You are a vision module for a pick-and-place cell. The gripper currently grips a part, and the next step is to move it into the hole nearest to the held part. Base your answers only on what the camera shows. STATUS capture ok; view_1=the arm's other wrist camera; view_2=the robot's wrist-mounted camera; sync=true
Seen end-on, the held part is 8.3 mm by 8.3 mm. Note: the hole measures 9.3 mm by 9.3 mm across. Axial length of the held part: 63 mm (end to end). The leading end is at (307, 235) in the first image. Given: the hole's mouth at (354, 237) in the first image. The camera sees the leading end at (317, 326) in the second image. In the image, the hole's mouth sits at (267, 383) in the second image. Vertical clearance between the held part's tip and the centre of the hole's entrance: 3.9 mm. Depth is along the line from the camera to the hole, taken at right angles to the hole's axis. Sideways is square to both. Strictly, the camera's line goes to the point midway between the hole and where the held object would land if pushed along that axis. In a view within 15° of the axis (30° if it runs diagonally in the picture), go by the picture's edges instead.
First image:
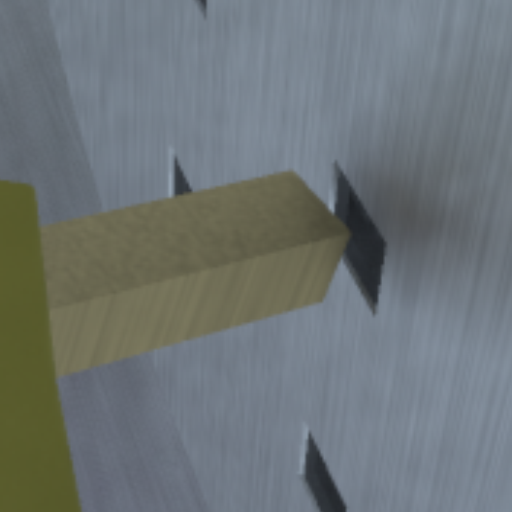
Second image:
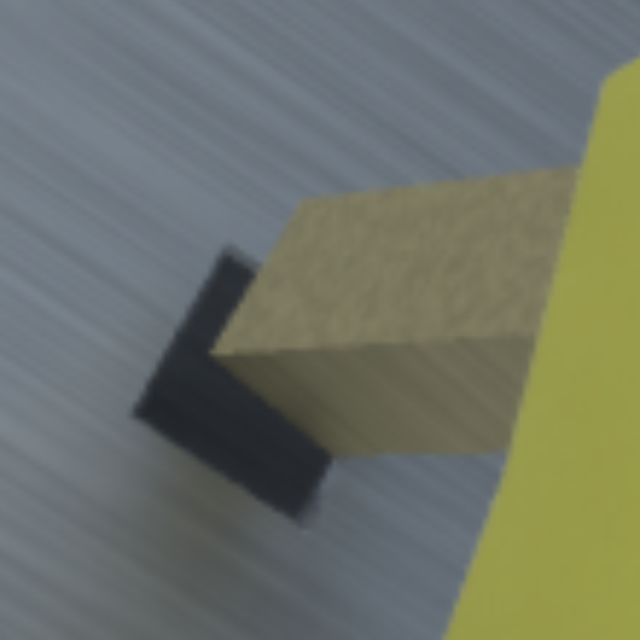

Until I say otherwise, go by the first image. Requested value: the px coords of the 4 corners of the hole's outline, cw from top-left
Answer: (335, 164), (383, 243), (373, 311), (328, 231)

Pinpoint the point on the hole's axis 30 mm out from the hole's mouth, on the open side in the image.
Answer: (33, 318)

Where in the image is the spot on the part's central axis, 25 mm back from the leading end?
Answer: (75, 294)

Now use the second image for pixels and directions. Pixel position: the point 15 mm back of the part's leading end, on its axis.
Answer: (512, 311)

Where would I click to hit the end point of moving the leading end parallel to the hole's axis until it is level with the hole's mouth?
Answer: (280, 358)

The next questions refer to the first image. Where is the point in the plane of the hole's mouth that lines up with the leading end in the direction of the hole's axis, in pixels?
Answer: (347, 225)

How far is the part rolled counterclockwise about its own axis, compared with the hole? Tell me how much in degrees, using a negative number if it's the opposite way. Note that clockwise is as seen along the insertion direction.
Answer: 2

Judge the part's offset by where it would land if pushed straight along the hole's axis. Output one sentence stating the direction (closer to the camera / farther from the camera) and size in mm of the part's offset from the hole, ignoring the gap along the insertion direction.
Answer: The part is 1 mm farther from the camera.

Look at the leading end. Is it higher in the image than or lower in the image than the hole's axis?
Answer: higher

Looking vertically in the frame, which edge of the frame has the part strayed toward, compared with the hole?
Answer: The top edge

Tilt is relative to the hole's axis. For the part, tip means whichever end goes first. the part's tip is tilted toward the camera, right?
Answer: no

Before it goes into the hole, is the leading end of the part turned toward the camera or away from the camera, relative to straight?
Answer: away

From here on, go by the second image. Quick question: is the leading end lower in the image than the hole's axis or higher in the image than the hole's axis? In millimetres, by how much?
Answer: 0 mm

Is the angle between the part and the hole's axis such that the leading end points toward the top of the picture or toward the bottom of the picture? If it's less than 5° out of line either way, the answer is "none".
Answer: up

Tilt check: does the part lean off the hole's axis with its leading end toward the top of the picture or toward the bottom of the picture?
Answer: up
